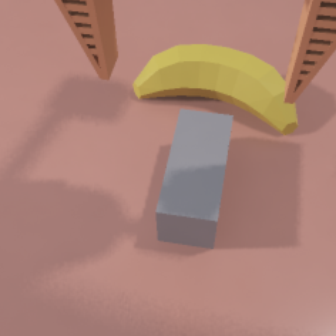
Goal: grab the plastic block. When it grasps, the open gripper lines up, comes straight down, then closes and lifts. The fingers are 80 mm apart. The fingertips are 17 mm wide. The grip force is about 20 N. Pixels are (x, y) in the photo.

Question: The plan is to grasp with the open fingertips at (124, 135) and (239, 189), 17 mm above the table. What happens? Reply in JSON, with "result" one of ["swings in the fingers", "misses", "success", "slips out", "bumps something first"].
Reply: {"result": "success"}
